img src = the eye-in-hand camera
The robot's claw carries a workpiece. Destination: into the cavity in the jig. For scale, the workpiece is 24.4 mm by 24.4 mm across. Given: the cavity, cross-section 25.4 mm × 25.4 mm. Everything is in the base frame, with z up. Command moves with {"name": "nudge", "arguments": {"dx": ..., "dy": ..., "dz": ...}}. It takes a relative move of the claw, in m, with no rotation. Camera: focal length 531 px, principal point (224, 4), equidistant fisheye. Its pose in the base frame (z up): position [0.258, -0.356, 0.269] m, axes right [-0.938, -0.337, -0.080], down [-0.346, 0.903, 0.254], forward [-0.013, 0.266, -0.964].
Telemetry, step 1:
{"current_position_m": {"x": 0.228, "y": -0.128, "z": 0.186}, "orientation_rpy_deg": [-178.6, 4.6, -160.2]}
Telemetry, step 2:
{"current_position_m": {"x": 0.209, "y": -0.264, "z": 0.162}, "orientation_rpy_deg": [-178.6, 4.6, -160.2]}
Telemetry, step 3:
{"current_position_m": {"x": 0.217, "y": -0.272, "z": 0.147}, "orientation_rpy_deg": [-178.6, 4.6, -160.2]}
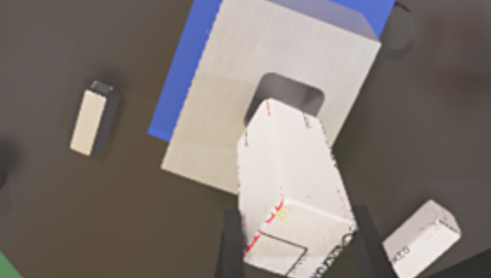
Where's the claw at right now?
{"x": 0.217, "y": -0.272, "z": 0.147}
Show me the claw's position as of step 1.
{"x": 0.228, "y": -0.128, "z": 0.186}
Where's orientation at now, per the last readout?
[-178.6, 4.6, -160.2]
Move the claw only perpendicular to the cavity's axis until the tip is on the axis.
{"name": "nudge", "arguments": {"dx": 0.000, "dy": -0.005, "dz": 0.000}}
